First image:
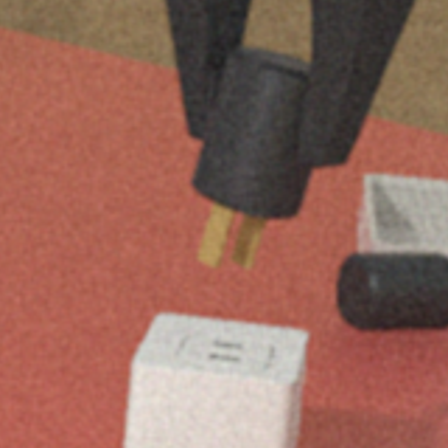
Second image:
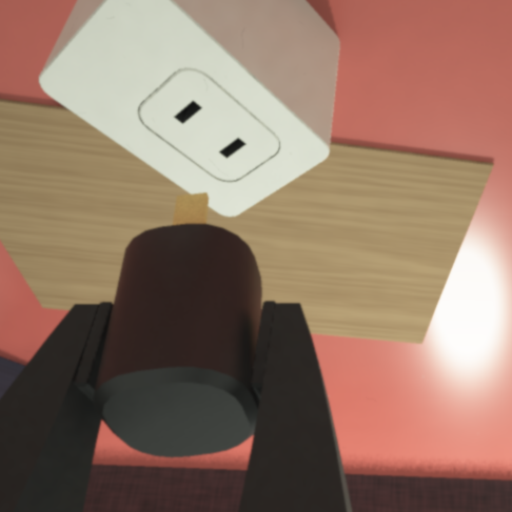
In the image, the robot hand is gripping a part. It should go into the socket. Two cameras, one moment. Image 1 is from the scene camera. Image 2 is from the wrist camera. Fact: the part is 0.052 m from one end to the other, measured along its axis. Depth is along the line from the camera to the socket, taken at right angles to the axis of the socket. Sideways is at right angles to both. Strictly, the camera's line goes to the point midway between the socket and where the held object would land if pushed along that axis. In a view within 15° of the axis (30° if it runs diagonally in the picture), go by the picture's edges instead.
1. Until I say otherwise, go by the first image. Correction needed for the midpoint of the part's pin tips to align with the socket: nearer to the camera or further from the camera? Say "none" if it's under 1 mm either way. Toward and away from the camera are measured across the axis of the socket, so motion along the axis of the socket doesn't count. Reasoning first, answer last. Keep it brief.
The first image: leading end at (224, 264), socket at (226, 351)
The second image: leading end at (201, 219), socket at (210, 130)
Let g be the gap along the axis, d the offset away from the first image's camera, and s the offset to the right in the first image
s ≈ -2.7 mm
In the first image it looks 21.0 mm out along the axis: 0.97 g + 0.25 d = 21.0
In the second image it looks 2.7 mm across the axis (right is positive): -0.92 d + 0.39 s = 2.7
Solving: g = 22.7 mm, d = -4.1 mm
Answer: further

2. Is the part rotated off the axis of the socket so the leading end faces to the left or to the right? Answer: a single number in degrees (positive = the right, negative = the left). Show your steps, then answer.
Leading end at (224, 264)
50 mm back along its center line: (285, 68)
If it were straight, that would be at (245, 60)
The difference has a component of 40.6 px to the right
At about 4.18 px/mm, that's 40.6 / 4.18 = 9.7 mm
Its tail end leans asin(9.7 / 50) = 11° that way, so its leading end points to the left
Answer: -11

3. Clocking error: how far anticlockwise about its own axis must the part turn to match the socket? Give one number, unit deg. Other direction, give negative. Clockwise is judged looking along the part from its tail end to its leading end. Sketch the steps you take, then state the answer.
Across its leading end, its midline runs from (215, 259) to (233, 269)
Matched to the socket, that would run from (212, 260) to (236, 268)
So it's rolled about 36° clockwise
Answer: 36

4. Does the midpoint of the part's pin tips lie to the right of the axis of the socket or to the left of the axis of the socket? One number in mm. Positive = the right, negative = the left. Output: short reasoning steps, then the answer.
Leading end at (224, 264), socket at (226, 351)
Gap along the axis ≈ 22.8 mm
Pushed straight in, it lands at (215, 354)
Its miss has a component of 10.8 px to the left
Scale that way ≈ 4.05 px/mm
Offset = 10.8 / 4.05 = 2.7 mm
Answer: -2.7
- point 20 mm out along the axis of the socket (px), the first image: (234, 272)
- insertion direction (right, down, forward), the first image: [-0.08, 0.97, 0.22]
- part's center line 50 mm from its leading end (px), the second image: (181, 413)
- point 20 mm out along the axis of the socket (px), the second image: (194, 194)
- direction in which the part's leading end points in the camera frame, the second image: [-0.12, -0.78, 0.61]
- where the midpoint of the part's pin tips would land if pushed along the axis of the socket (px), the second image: (218, 147)
